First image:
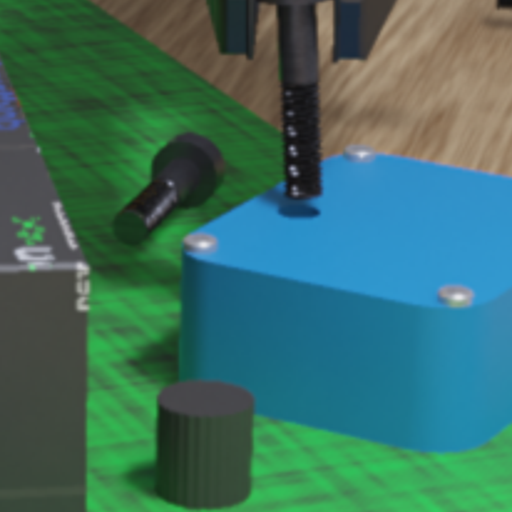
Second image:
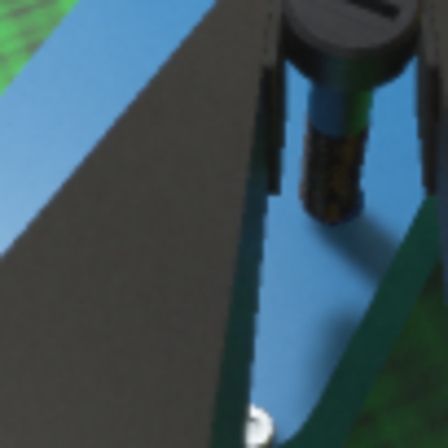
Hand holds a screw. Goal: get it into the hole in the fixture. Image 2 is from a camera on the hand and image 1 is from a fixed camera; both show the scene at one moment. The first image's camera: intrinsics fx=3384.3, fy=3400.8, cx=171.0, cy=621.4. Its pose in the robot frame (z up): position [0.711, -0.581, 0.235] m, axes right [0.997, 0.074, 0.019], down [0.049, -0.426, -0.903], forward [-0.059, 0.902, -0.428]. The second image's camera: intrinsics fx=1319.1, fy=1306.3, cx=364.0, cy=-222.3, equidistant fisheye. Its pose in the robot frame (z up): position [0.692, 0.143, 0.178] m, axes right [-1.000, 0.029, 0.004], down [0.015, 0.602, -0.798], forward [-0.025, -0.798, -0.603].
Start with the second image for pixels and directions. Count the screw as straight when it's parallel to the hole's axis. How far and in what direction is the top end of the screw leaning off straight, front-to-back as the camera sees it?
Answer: 6° toward the camera

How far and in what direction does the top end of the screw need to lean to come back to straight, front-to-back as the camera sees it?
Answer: 6° away from the camera

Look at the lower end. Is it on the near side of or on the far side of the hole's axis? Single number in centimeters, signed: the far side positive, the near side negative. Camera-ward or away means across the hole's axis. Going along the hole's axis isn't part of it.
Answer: -0.16

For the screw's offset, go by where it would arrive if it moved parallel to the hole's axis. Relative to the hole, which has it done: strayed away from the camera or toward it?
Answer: toward

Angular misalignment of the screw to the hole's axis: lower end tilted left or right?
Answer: left
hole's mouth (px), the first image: (298, 211)
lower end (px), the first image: (303, 195)
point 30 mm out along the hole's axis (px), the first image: (304, 58)
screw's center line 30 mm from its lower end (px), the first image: (297, 38)
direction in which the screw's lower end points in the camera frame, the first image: [0.05, 0.94, 0.33]
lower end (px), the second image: (327, 198)
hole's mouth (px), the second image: (333, 199)
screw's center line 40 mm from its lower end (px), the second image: (350, 24)
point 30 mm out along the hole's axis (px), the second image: (330, 59)
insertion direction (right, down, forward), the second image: [0.00, 0.80, 0.60]
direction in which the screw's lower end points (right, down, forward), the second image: [-0.08, 0.73, 0.67]
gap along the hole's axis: 0.27 cm
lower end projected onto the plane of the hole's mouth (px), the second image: (328, 209)
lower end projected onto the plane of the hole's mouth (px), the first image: (303, 209)

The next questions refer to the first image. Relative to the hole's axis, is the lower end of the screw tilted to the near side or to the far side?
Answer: near side

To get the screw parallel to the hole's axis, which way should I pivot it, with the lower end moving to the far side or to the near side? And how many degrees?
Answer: far side, 6°
